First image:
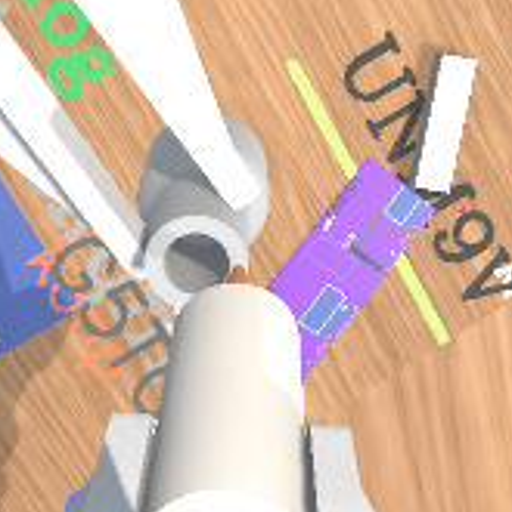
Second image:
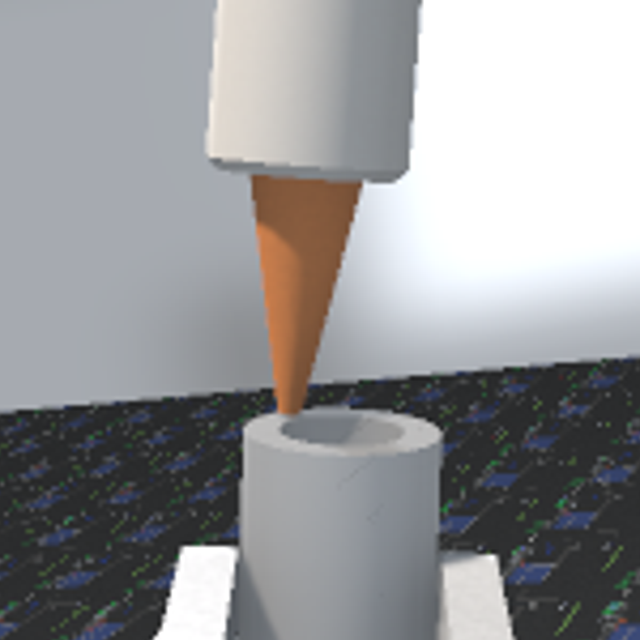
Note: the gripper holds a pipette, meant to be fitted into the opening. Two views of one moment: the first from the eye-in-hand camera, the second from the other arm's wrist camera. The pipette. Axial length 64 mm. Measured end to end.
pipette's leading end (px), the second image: (289, 412)
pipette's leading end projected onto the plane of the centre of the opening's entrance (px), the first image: (239, 270)
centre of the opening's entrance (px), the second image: (342, 430)
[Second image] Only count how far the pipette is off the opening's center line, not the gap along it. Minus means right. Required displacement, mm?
-4.4 mm
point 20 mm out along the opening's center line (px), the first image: (190, 323)
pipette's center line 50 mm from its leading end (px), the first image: (227, 478)
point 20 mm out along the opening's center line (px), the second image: (350, 181)
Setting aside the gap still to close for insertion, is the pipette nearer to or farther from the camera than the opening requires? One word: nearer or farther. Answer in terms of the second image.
farther
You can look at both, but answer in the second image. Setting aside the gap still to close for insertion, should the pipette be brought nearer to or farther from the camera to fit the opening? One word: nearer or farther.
nearer
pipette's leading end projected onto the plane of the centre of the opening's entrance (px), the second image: (289, 414)
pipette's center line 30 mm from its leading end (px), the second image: (315, 54)
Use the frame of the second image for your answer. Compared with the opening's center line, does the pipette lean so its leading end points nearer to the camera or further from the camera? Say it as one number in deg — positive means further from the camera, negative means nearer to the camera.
-1
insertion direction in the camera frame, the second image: [-0.03, 1.00, 0.04]
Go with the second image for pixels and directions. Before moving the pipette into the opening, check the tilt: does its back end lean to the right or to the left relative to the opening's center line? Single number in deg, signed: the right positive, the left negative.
3
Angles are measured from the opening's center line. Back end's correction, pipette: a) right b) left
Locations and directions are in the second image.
b
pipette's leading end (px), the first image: (239, 271)
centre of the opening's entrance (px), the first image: (196, 264)
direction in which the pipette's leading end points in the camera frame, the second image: [-0.07, 1.00, 0.02]
